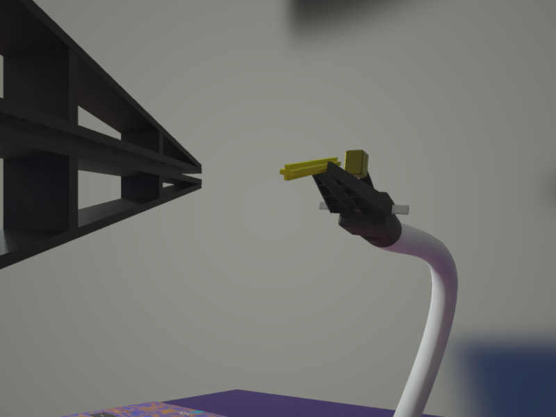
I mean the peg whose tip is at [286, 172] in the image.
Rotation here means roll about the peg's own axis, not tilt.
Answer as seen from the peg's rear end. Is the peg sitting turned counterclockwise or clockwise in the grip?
Counterclockwise
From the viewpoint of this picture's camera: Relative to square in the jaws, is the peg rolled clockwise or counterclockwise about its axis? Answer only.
Clockwise
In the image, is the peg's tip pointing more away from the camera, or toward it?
Toward
